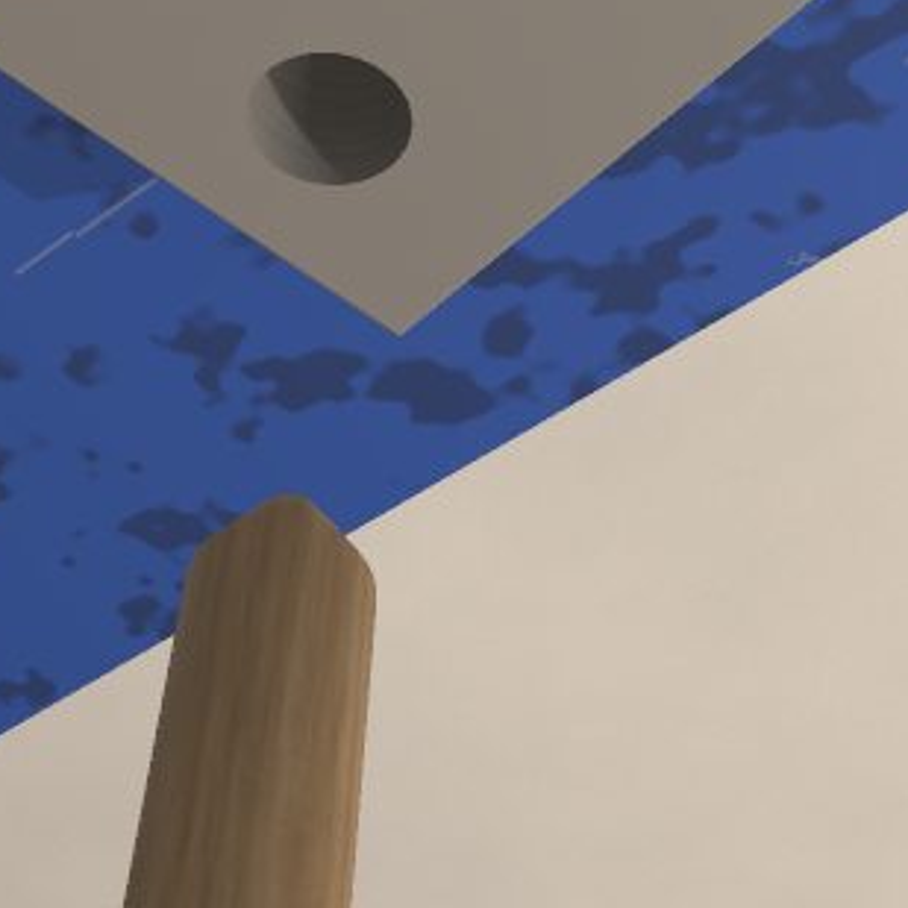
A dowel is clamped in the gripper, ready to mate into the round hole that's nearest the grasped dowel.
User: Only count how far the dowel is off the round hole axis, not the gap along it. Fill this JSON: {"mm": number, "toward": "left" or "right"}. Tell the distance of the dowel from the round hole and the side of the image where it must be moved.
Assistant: {"mm": 1, "toward": "left"}

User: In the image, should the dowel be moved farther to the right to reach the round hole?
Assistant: No

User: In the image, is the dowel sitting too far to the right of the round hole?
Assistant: Yes

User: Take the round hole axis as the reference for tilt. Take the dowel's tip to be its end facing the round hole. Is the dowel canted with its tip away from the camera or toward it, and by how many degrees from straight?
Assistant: Tip away from the camera, 8.4°

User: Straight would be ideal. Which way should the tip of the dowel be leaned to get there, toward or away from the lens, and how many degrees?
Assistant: Toward the lens, 8.4°

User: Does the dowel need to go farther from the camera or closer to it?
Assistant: Closer to the camera, by 2 mm.

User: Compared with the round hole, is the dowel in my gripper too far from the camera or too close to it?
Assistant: It's too far from the camera.
